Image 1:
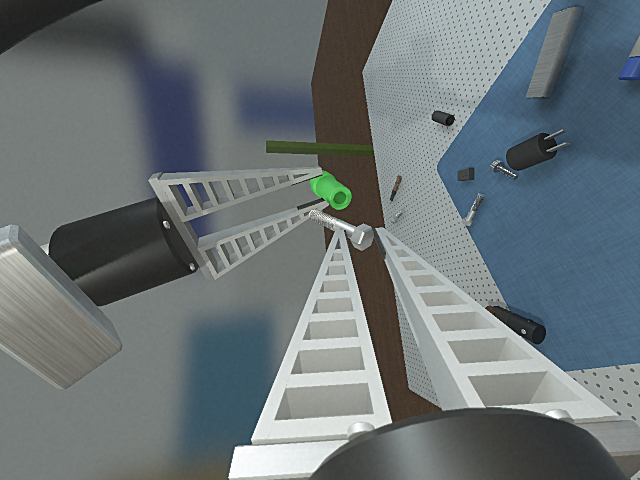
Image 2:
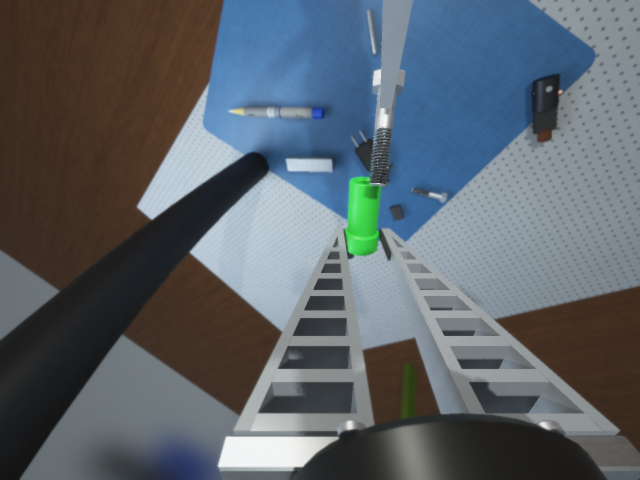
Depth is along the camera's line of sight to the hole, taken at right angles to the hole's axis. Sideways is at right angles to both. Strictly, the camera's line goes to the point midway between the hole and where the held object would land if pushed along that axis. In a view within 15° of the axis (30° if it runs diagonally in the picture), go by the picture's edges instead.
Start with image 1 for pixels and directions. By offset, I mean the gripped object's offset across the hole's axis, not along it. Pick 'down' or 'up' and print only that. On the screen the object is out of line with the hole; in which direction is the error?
down

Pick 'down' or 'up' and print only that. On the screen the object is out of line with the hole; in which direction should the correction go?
up

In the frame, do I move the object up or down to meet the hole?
up

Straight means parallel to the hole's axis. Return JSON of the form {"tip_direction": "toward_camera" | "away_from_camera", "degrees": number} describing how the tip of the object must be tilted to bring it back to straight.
{"tip_direction": "away_from_camera", "degrees": 15}

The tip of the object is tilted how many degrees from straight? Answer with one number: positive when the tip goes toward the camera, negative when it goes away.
+15°

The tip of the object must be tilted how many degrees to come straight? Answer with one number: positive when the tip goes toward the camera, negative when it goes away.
-15°

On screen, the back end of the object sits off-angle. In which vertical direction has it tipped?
Up

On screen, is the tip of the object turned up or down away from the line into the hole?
down

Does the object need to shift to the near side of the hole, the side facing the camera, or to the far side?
far
